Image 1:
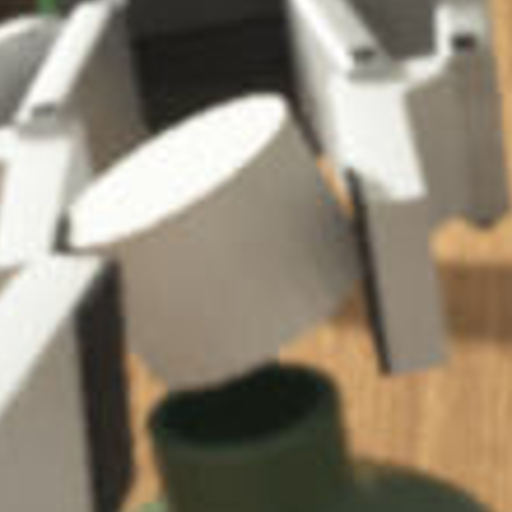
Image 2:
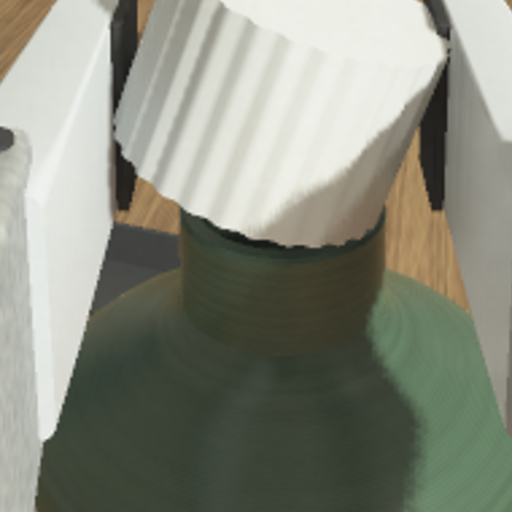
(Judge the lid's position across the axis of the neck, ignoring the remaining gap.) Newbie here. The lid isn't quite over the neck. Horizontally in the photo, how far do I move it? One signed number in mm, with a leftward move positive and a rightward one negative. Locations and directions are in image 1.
+4.3 mm
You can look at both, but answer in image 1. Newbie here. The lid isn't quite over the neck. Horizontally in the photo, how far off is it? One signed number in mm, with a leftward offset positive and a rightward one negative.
-4.3 mm
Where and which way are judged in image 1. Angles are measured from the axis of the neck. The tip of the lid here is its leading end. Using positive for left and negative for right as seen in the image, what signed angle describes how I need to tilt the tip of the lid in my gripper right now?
19.8°
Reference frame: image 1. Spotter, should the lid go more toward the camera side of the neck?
Yes
